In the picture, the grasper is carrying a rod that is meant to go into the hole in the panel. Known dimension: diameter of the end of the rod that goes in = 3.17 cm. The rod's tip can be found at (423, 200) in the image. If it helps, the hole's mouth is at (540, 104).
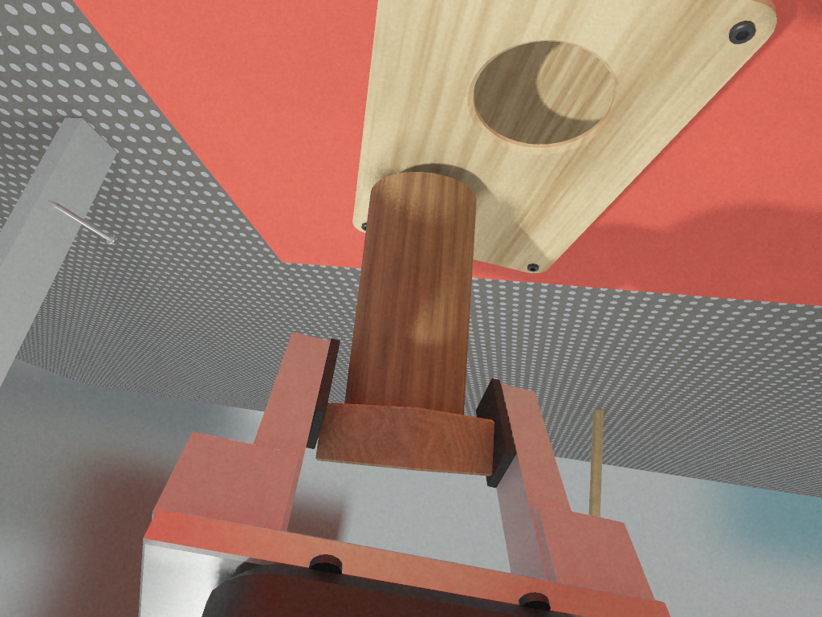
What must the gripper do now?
Swing the rod's tail end 5 deg left and 7 deg closer to the camera, pivoting on its tip. Move the rod 2.6 cm right and 3.6 cm closer to the camera. Then slide it straight in.

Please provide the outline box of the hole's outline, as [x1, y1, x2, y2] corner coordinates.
[473, 45, 613, 151]

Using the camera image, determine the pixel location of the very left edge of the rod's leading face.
(370, 196)

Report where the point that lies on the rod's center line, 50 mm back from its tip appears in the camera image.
(408, 365)

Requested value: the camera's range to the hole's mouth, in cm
13.4 cm

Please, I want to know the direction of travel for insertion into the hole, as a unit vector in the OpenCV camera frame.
[0.18, -0.91, 0.38]

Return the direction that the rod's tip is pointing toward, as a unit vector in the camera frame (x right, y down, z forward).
[0.09, -0.96, 0.28]

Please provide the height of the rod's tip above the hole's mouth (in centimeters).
0.6 cm

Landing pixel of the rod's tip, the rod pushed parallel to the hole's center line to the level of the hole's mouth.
(426, 182)

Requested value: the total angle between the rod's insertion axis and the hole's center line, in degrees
8 deg
